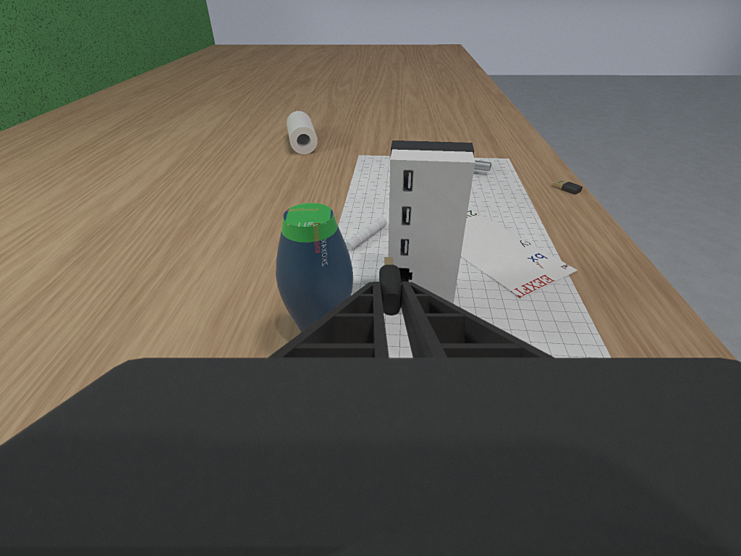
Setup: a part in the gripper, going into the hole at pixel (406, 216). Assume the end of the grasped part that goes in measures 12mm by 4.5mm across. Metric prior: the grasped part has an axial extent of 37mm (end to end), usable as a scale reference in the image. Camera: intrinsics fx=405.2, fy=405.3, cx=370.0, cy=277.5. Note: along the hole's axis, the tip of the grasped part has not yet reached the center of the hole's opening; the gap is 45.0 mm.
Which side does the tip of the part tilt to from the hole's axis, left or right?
left

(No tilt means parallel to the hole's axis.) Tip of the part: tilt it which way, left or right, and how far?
5.9° to the right

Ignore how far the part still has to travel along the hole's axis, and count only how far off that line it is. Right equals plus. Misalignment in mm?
-7.0 mm

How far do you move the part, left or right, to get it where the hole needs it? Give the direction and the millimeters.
7.0 mm right

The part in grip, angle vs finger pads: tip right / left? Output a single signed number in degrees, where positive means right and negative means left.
0.0

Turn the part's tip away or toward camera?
toward

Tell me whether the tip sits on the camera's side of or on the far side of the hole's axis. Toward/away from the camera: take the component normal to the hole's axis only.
far side

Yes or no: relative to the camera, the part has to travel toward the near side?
Yes
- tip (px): (388, 266)
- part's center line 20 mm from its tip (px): (389, 285)
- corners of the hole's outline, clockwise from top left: (402, 206), (410, 206), (409, 225), (401, 224)
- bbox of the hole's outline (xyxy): [401, 206, 410, 225]
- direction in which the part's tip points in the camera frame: [0.00, -0.49, 0.87]
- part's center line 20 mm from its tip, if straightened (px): (385, 290)
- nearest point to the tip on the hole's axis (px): (402, 257)
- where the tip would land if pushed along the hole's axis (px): (393, 225)
